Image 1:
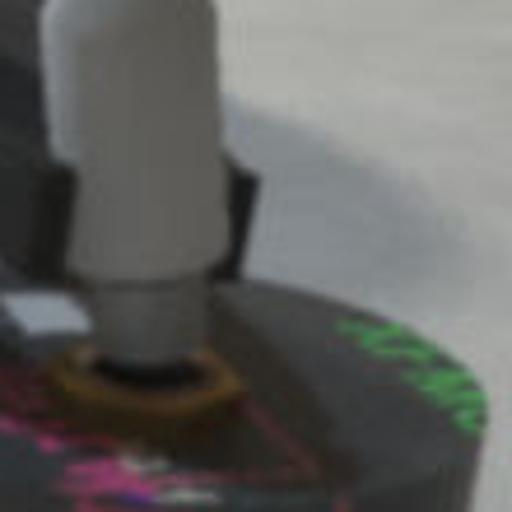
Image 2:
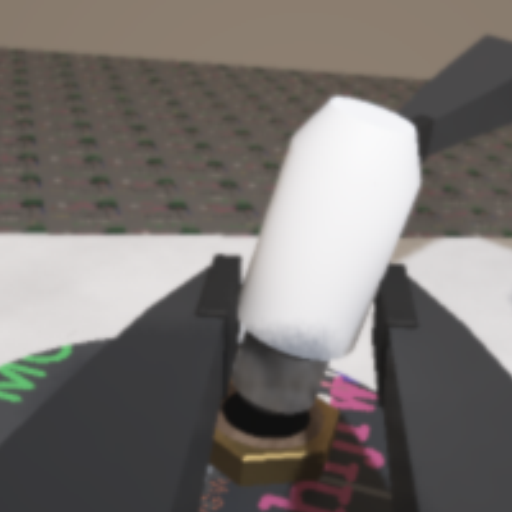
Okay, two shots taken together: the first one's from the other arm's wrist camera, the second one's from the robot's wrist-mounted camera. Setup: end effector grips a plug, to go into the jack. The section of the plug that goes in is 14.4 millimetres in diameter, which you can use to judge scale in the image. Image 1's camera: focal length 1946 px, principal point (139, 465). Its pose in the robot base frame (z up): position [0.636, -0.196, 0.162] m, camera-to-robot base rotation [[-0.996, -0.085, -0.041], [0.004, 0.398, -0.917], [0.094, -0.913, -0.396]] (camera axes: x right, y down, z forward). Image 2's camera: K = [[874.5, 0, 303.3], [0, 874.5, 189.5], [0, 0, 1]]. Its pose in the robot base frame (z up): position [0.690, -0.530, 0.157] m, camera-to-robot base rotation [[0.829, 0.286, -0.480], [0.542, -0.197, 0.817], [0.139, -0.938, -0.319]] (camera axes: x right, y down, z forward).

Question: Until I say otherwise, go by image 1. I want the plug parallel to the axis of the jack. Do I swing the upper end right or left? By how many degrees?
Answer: Right, 9°
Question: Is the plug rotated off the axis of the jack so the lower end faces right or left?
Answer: Right
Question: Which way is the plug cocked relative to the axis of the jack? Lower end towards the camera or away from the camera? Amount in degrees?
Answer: Away, 6°
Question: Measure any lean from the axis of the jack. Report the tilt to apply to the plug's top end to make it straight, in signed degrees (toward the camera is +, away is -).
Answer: -6°
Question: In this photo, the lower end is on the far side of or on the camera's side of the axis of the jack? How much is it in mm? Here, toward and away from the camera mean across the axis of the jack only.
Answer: Camera's side, 0.9 mm
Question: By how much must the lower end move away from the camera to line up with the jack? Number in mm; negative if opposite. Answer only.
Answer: 0.9
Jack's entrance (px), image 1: (146, 370)
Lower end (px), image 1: (152, 353)
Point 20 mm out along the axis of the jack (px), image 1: (162, 215)
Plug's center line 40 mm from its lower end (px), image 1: (130, 36)
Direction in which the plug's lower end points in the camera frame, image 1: [0.06, 0.88, 0.48]
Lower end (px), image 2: (269, 395)
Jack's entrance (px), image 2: (266, 412)
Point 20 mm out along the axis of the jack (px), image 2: (282, 303)
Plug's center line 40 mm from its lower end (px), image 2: (350, 176)
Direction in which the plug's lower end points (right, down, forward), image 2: [-0.32, 0.89, 0.32]
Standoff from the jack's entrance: 2.6 mm
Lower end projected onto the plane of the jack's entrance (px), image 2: (267, 409)
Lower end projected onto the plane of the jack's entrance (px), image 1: (150, 373)
